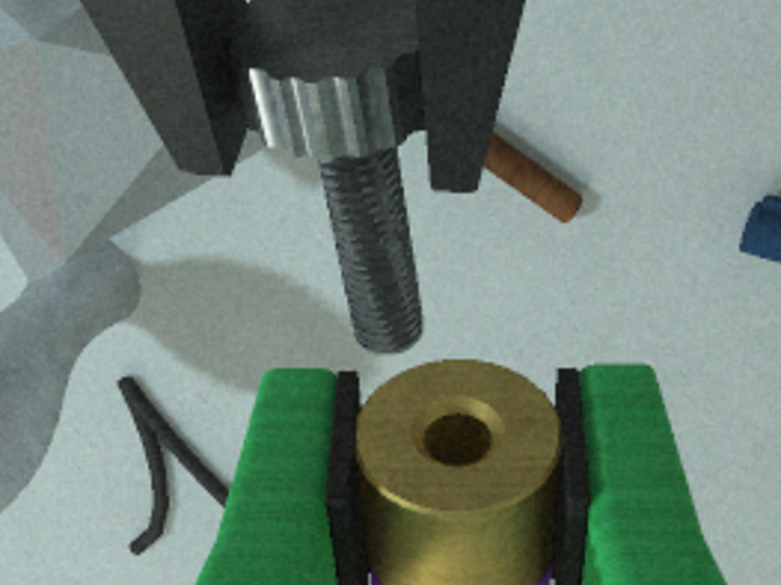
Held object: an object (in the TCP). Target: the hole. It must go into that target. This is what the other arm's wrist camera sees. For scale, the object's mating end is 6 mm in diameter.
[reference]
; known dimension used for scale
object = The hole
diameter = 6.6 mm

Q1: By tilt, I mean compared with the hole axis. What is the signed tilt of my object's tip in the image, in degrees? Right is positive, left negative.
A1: 4.1°
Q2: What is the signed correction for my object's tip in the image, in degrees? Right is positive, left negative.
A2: -4.1°
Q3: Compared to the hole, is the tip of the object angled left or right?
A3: Right.
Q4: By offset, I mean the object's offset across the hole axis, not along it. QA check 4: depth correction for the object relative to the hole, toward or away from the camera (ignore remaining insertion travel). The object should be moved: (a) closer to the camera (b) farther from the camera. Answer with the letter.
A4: b
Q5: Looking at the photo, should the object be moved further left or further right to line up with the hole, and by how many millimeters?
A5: Further right, 5.6 mm
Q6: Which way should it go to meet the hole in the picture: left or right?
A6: Right
